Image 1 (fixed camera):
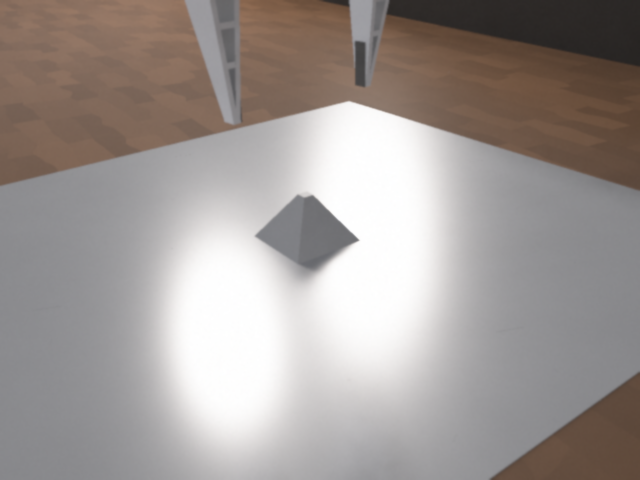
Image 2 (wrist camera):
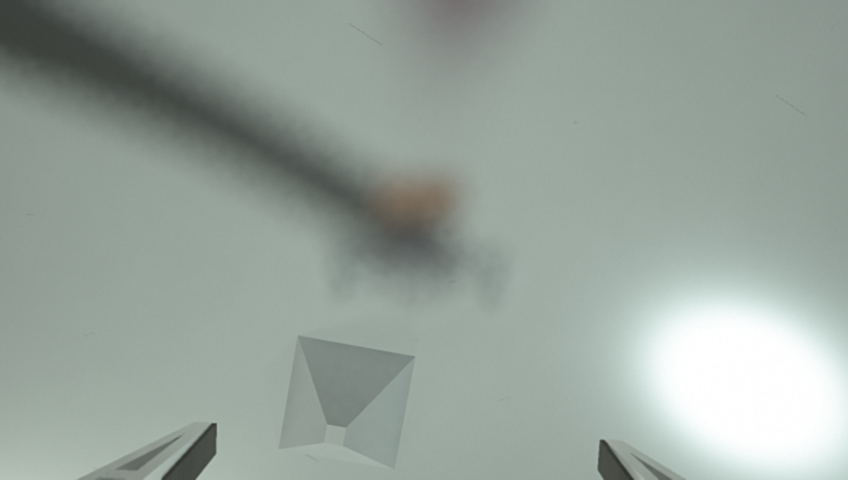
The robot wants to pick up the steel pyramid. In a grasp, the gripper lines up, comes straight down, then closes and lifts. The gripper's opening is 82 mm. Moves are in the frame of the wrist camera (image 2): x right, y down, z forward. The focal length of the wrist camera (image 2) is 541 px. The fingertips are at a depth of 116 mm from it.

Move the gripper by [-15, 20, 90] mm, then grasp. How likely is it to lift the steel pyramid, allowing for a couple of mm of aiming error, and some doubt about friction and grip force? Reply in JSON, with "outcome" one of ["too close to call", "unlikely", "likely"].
{"outcome": "unlikely"}
